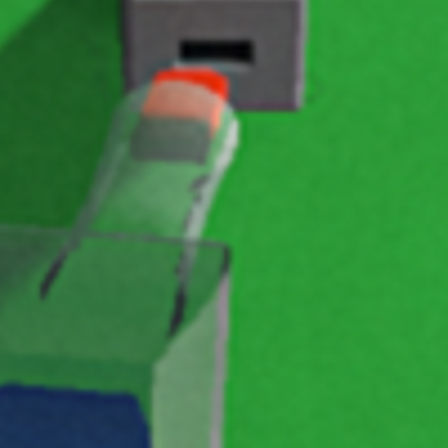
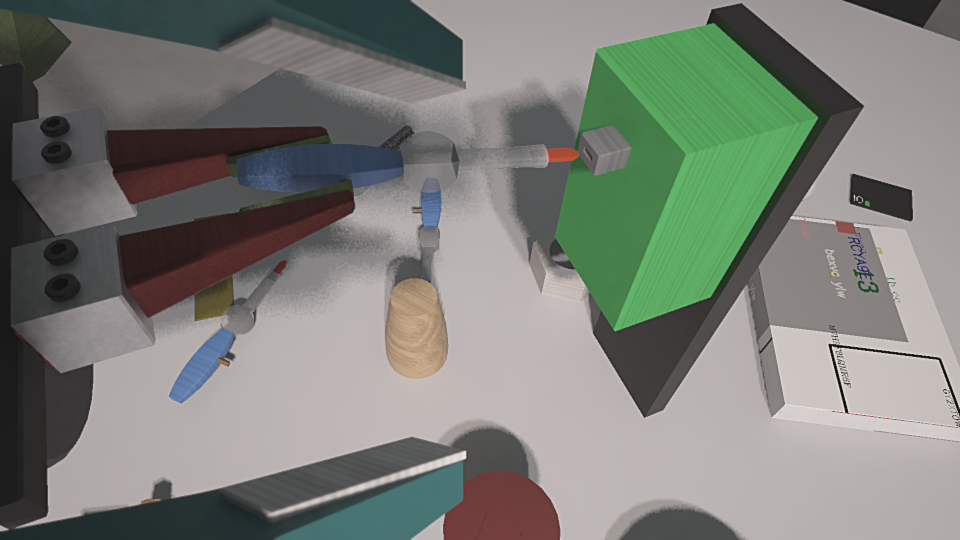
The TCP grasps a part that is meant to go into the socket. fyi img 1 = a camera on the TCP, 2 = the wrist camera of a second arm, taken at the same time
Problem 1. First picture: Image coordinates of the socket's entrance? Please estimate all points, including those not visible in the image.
(215, 54)

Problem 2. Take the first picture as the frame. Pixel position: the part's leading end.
(195, 73)

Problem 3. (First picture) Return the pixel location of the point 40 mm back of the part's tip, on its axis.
(79, 390)

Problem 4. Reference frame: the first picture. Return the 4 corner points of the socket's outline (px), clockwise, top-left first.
(177, 41), (253, 41), (252, 66), (177, 67)

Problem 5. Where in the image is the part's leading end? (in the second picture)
(577, 153)

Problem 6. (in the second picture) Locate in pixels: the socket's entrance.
(587, 154)

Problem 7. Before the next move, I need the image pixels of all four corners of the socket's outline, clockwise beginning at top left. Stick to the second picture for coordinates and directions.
(584, 147), (592, 157), (591, 161), (583, 151)

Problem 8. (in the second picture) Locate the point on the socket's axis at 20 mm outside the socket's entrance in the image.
(513, 174)

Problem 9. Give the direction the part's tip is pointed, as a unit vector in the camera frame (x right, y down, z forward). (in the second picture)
[0.96, -0.10, 0.26]

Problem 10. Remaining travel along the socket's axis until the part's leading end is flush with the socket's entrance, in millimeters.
2.2 mm

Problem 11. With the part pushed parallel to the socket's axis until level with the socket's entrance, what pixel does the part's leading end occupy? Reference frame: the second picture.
(585, 151)

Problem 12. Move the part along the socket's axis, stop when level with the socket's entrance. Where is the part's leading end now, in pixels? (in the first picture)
(193, 56)

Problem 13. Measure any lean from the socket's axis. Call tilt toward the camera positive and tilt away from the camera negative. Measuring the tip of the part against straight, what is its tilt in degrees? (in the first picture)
-7°

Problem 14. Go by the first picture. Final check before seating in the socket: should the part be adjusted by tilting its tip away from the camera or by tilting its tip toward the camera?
It should be adjusted by tilting its tip 7° toward the camera.

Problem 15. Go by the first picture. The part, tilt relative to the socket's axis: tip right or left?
right

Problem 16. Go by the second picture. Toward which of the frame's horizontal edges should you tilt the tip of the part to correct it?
Toward the top edge

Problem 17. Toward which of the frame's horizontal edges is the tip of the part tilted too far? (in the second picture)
Toward the bottom edge
